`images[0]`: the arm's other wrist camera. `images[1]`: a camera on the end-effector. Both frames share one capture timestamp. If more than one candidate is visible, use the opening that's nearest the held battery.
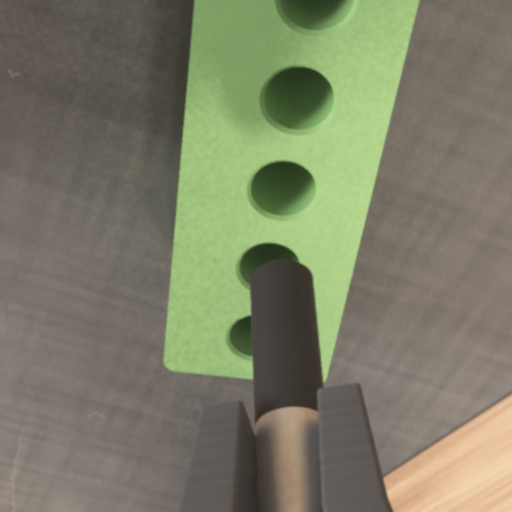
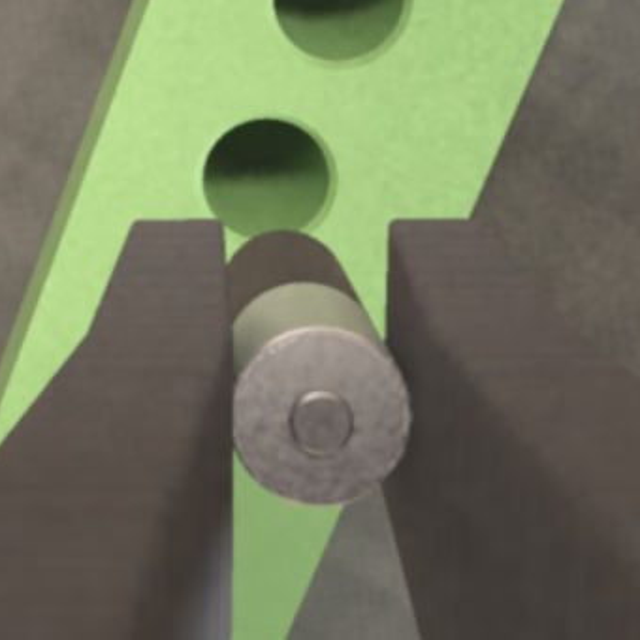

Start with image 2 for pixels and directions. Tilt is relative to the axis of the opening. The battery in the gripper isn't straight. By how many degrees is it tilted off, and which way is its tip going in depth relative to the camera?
11°, tip away from the camera

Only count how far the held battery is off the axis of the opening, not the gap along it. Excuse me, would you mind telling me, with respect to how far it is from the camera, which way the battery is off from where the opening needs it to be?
Too far from the camera

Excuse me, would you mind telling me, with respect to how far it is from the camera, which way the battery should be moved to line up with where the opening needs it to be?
Nearer the camera

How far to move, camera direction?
1.1 mm toward the camera.
